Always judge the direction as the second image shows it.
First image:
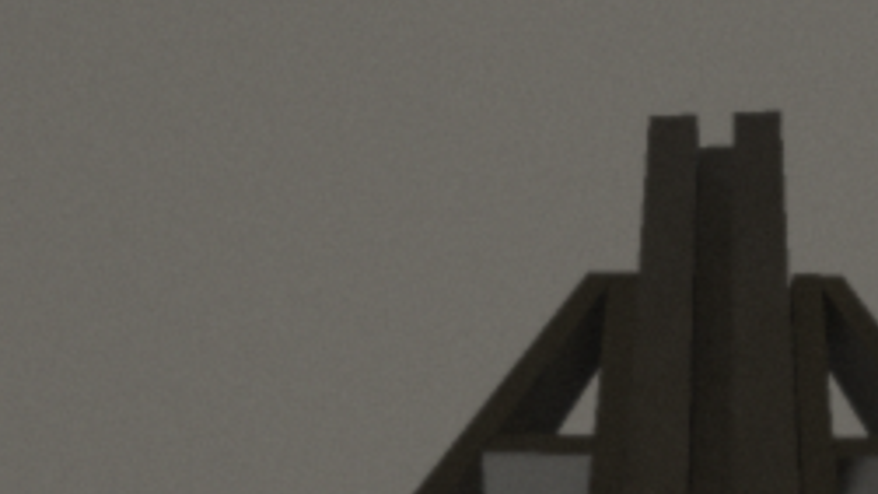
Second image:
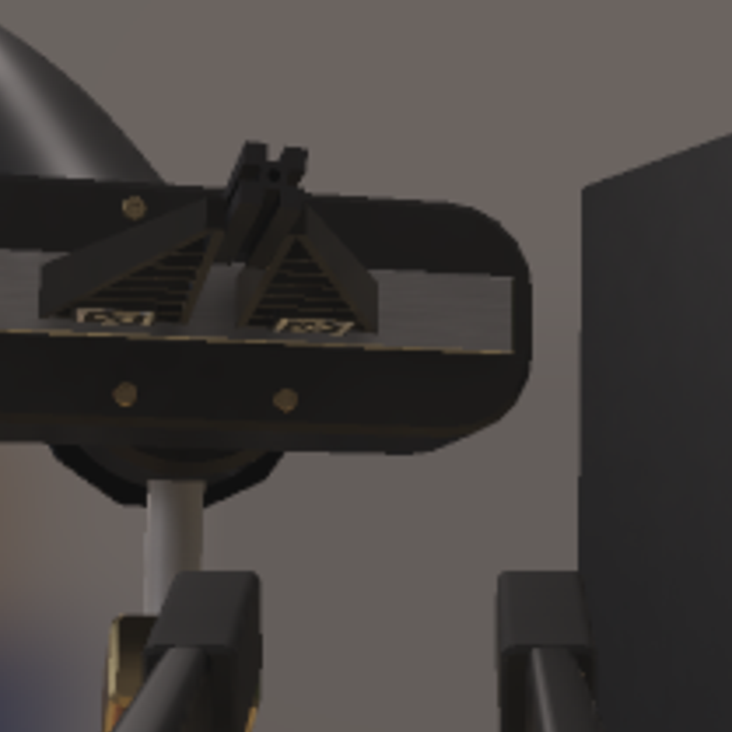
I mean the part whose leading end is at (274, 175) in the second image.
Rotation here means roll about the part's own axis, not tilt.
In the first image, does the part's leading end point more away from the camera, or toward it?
away
